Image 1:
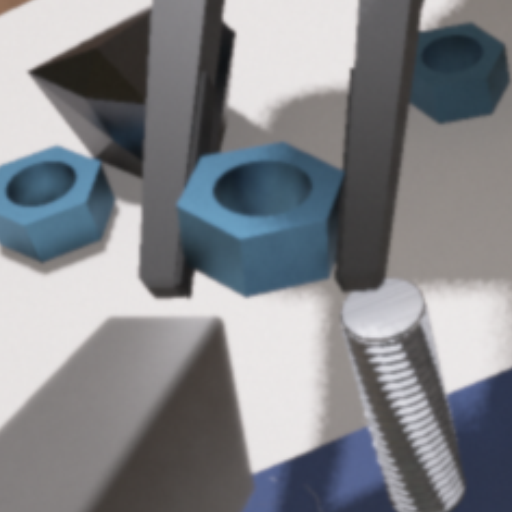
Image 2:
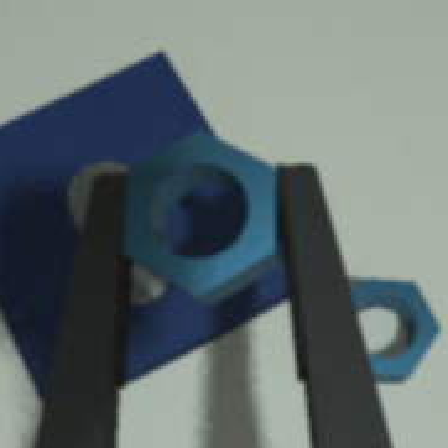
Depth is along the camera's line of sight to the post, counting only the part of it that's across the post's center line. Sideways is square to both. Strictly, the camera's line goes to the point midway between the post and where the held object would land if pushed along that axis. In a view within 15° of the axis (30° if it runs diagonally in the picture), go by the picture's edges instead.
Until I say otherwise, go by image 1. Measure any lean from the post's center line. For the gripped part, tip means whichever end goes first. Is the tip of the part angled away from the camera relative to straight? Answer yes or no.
no
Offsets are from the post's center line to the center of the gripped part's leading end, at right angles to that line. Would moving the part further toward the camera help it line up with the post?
Yes
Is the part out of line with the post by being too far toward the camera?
No
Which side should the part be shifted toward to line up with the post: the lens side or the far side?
the lens side
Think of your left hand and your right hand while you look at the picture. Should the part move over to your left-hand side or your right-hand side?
It should move over to the right-hand side.
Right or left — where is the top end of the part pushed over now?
It is pushed over to the right.
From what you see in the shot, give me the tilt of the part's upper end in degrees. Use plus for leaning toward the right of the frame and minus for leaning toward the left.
9.4°
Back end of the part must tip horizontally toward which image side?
Left
